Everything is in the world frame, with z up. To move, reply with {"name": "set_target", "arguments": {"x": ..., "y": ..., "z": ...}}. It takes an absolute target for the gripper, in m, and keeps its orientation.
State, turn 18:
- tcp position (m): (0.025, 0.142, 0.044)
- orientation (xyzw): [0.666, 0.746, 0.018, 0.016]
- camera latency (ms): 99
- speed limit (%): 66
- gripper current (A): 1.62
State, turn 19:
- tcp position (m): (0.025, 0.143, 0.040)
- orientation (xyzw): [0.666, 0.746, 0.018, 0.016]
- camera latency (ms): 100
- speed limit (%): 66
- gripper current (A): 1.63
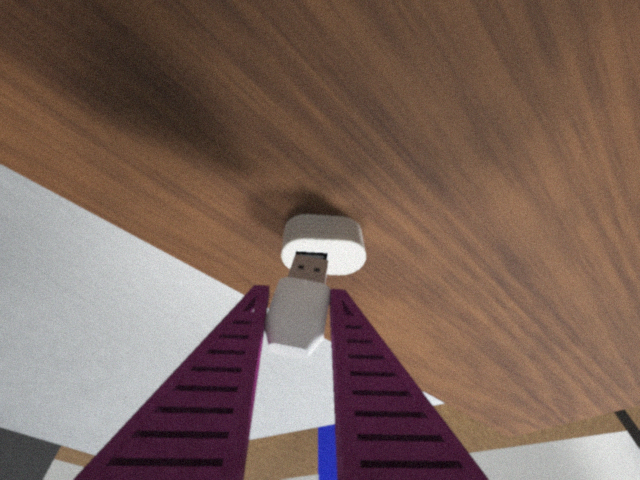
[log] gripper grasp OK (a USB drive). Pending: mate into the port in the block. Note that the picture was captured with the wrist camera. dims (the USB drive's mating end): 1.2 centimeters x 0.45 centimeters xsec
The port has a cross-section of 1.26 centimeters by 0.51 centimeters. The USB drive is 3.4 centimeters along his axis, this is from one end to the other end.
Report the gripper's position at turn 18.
(0.025, 0.142, 0.044)

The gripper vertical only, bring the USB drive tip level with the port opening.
{"name": "set_target", "arguments": {"x": 0.025, "y": 0.143, "z": 0.030}}
